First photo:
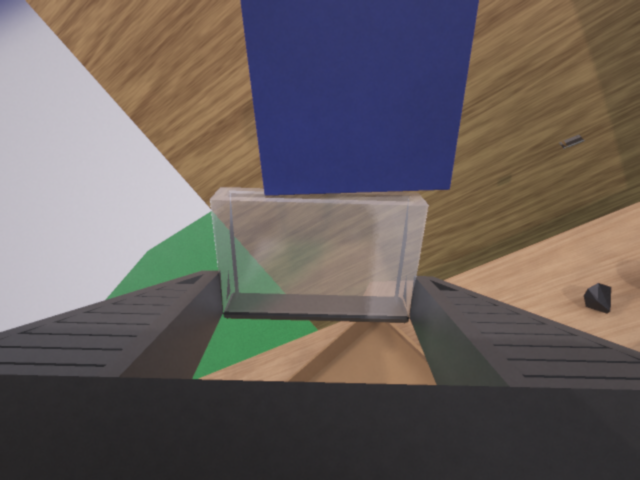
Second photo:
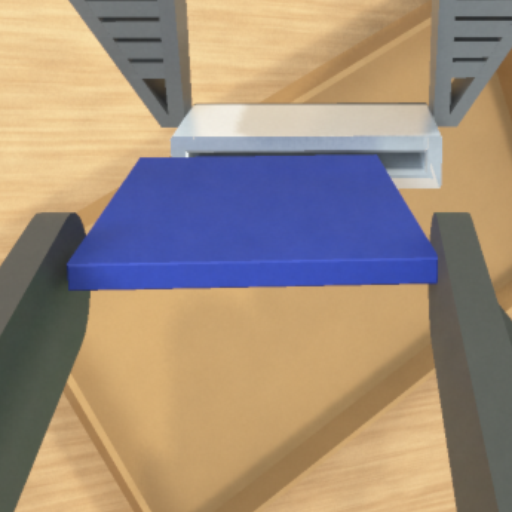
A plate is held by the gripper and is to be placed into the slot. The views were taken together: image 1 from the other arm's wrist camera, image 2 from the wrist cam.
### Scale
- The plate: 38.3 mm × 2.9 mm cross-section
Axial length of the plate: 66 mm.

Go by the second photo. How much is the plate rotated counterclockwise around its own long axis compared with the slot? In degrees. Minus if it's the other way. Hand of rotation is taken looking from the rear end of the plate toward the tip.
0
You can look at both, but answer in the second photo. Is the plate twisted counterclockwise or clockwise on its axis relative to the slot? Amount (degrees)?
0 degrees
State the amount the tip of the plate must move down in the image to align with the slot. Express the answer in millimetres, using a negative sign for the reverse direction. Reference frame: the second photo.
+0.1
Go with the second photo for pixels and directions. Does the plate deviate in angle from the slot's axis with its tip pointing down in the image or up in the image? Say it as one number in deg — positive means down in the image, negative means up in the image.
+4
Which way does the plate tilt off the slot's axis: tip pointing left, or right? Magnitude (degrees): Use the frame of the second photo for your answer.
Left, 4 degrees
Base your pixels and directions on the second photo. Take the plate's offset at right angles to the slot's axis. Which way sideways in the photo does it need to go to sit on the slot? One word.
right
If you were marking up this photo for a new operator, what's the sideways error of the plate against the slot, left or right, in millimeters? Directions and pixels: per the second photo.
Left, 7.7 mm
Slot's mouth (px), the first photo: (319, 196)
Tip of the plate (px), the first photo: (355, 190)
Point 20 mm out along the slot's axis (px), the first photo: (322, 94)
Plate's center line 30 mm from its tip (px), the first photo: (358, 22)
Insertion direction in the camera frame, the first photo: [-0.03, 0.90, 0.43]
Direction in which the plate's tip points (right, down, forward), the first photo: [0.04, 0.87, 0.49]
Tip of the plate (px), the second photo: (259, 164)
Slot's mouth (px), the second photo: (306, 162)
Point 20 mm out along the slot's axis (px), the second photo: (302, 195)
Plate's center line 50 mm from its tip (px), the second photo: (256, 237)
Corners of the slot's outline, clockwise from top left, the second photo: (187, 153), (425, 152), (424, 172), (188, 173)
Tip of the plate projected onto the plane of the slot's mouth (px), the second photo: (259, 162)
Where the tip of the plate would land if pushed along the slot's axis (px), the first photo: (355, 197)
